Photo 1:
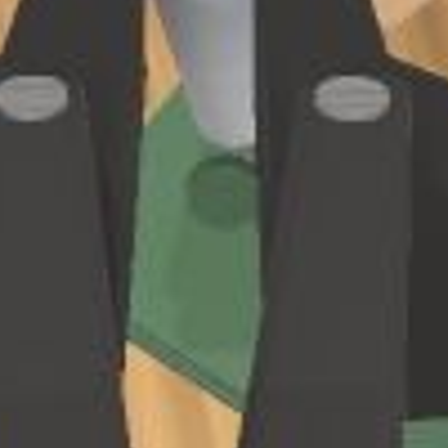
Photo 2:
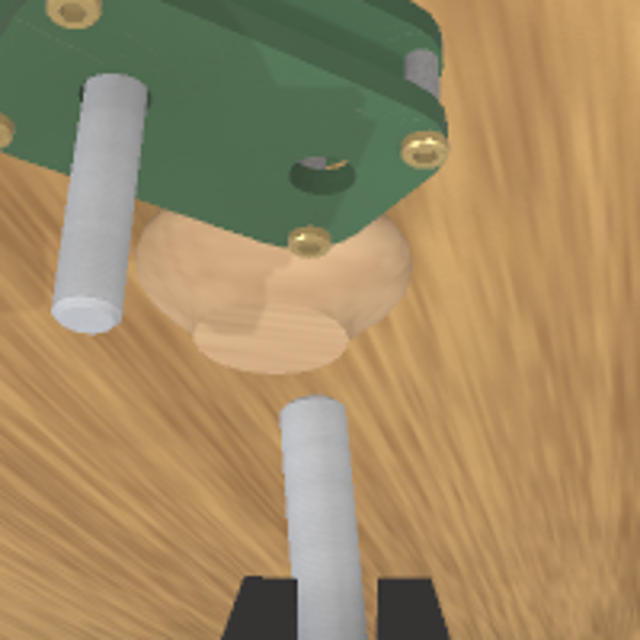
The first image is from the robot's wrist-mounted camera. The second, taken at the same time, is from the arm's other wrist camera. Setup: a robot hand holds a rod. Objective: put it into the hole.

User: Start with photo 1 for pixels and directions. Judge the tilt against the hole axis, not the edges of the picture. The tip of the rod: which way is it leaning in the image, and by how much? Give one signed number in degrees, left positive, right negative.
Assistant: -5.1°
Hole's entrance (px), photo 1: (225, 192)
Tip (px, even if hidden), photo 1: (235, 110)
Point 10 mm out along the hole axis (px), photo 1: (225, 171)
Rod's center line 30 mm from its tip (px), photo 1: (207, 8)
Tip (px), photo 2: (312, 406)
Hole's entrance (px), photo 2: (322, 176)
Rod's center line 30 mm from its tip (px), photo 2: (331, 632)
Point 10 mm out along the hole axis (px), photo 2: (321, 234)
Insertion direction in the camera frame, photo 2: [0.00, -0.88, 0.48]
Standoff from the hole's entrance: 36.8 mm
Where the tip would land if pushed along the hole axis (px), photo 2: (316, 172)
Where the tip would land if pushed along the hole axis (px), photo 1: (232, 198)
